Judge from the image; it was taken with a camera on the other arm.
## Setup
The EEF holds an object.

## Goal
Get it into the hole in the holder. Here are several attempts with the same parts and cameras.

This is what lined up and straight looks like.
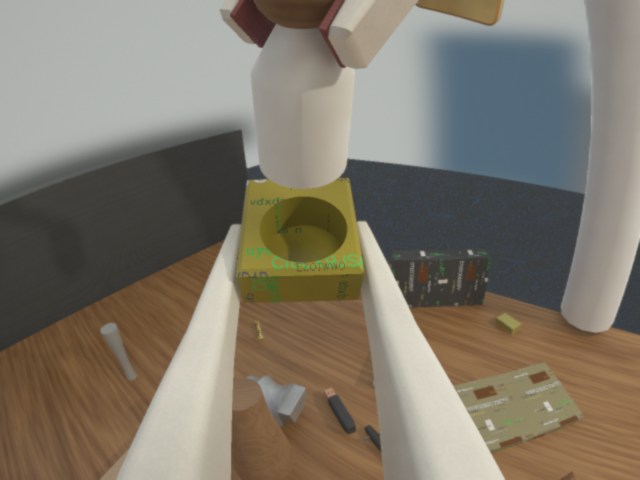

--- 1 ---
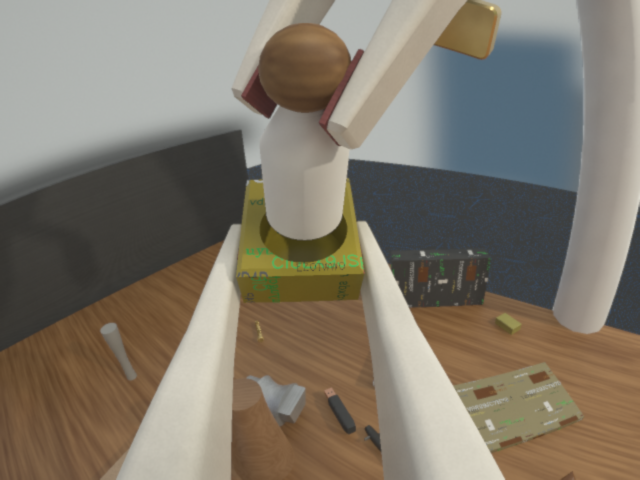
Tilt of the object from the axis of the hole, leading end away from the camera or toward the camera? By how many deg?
0 degrees
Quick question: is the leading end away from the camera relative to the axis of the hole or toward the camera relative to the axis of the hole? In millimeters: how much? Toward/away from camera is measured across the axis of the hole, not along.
Away, 0.5 mm
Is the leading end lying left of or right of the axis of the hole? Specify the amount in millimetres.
Right, 0.3 mm
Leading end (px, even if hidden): x=304, y=211

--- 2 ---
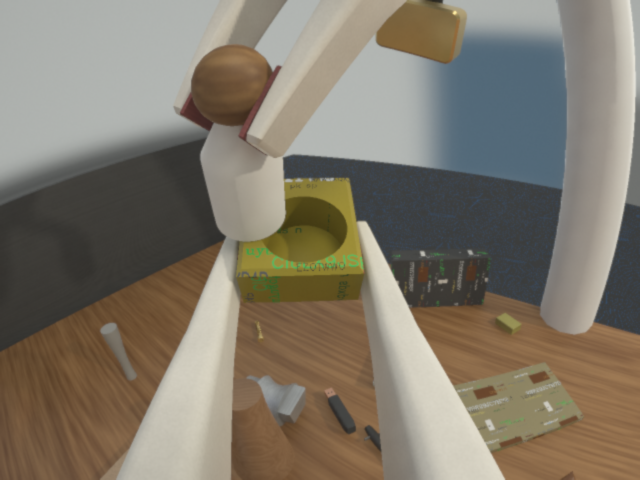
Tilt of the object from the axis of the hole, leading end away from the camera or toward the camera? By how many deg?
0 degrees
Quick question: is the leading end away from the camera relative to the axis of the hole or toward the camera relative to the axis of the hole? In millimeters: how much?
Away, 7.5 mm
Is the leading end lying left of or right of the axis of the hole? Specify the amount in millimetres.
Left, 17.7 mm
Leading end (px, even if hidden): x=250, y=215

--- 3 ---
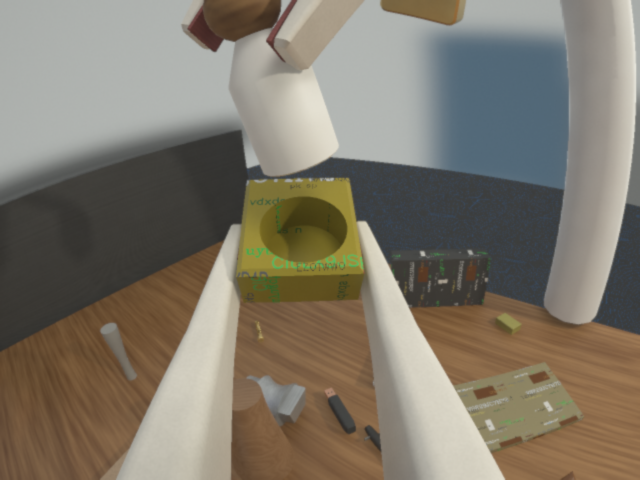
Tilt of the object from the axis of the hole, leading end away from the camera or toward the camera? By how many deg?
Toward, 21 degrees
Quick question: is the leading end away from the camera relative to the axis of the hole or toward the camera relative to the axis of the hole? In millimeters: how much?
Away, 7.3 mm
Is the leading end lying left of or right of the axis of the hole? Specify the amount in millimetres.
Left, 0.6 mm
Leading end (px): x=300, y=158

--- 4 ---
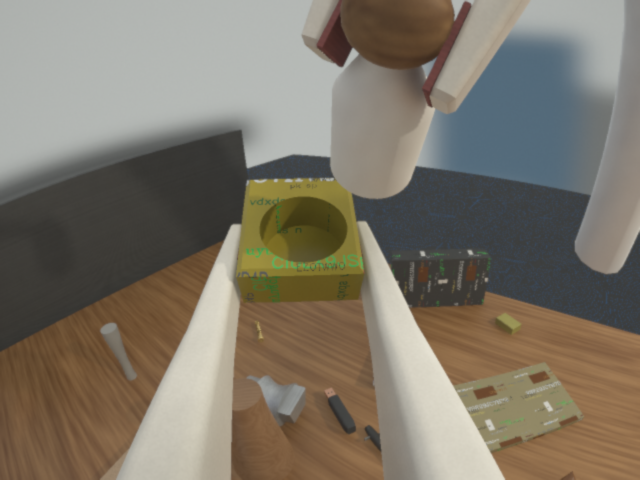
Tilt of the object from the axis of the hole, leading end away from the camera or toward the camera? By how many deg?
Away, 15 degrees
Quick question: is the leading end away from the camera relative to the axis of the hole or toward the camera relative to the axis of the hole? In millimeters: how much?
Away, 4.4 mm
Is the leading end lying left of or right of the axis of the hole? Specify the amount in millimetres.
Right, 19.8 mm
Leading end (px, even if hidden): x=371, y=164

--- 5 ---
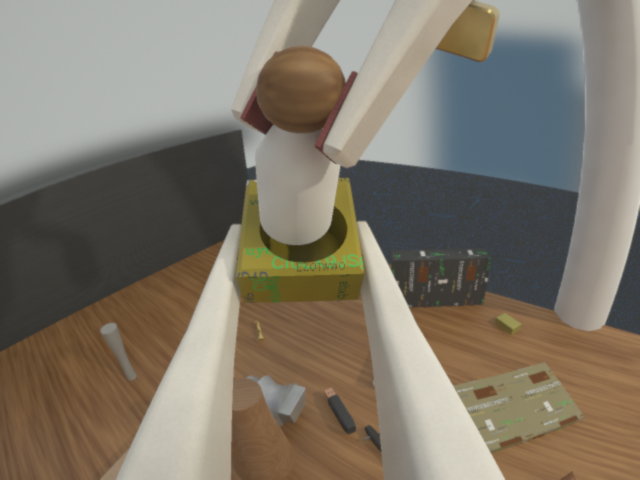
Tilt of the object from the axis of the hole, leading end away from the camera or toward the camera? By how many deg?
Away, 4 degrees
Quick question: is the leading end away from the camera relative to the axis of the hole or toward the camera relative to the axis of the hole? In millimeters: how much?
Away, 3.9 mm
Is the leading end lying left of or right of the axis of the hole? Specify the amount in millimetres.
Left, 2.6 mm
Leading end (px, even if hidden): x=295, y=216

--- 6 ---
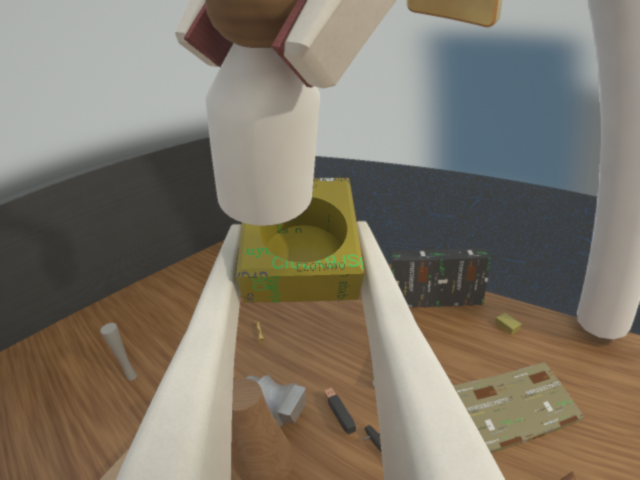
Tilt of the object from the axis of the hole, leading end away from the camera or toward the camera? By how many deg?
Toward, 4 degrees
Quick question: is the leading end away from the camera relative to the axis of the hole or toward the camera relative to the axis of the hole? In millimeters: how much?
Toward, 11.6 mm
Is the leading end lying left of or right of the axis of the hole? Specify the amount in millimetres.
Left, 10.7 mm
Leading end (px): x=264, y=193

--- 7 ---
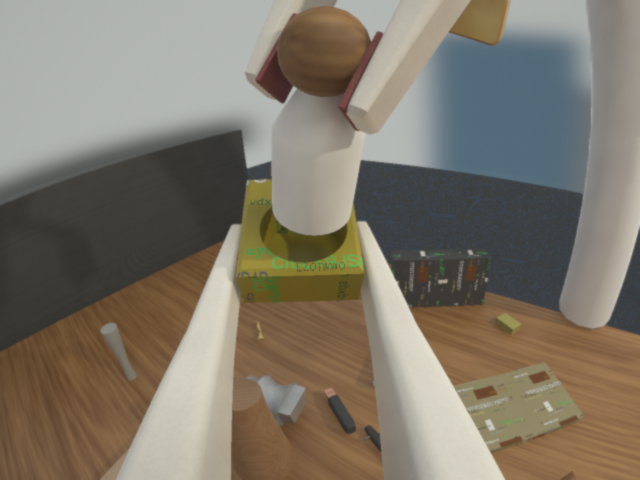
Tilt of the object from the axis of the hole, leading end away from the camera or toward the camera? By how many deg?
Toward, 3 degrees
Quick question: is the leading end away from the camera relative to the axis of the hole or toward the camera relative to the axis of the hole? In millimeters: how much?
Toward, 1.9 mm
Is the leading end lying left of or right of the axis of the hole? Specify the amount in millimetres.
Right, 2.7 mm
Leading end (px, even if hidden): x=311, y=207
